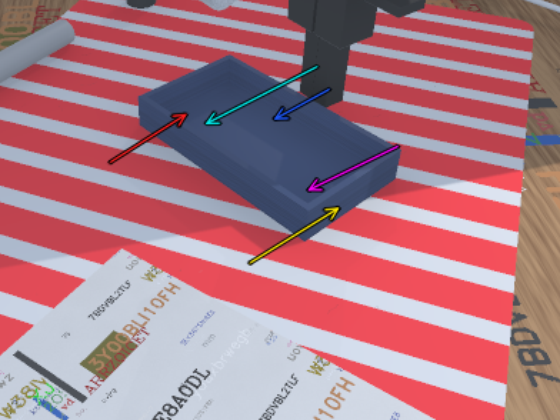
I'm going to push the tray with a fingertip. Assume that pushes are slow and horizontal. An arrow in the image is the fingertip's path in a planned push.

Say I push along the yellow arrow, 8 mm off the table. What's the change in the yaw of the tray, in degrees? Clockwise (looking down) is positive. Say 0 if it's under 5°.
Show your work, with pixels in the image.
The push goes from (250, 262) to (337, 208).
In the image, it goes mostly right.
The center of mass is at (262, 141).
The push's line passes below the center of mass.
Pushing right, below the center of mass, turns it counterclockwise.
Answer: -19
